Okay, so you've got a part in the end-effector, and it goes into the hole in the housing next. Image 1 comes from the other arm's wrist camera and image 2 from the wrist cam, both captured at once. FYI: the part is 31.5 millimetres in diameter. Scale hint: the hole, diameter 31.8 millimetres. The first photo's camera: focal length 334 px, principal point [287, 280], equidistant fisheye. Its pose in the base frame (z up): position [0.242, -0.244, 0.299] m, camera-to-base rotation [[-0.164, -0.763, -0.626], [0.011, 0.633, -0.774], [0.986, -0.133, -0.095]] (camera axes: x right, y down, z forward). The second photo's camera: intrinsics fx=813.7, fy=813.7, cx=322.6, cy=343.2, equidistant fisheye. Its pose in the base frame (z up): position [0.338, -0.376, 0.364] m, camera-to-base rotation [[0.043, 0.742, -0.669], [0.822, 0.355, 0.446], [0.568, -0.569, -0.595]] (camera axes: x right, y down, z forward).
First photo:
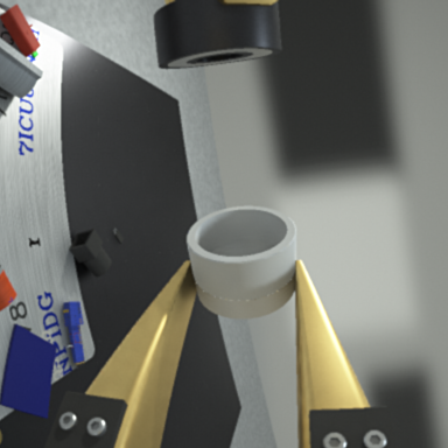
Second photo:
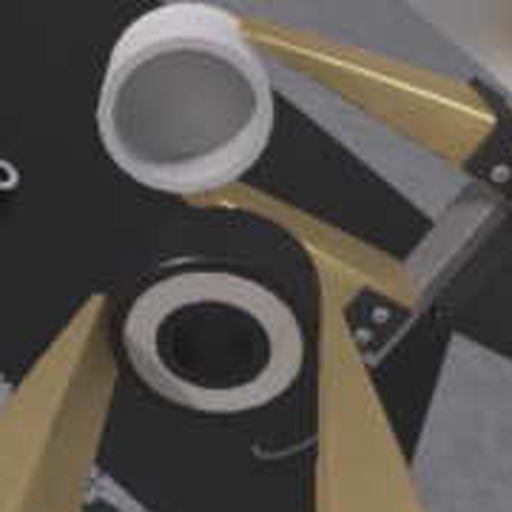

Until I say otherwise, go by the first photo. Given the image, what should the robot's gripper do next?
Tilt the part's back end 3 degrees right and 8 degrees toward the camera, pivoting on its leading end. Shift the part 2.6 mm right and 7.6 mm away from the camera. Then slide it straight in.
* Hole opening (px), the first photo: [241, 230]
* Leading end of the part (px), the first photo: [219, 57]
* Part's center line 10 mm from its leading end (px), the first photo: [216, 22]
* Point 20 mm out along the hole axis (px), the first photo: [236, 175]
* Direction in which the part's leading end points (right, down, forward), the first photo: [0.07, 0.84, 0.53]
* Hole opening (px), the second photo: [185, 117]
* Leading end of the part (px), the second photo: [222, 291]
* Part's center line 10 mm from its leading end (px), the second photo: [216, 329]
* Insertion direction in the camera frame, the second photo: [-0.14, -0.64, 0.76]
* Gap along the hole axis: 57.1 mm
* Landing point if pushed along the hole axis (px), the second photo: [214, 138]
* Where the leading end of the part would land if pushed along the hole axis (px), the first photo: [234, 242]
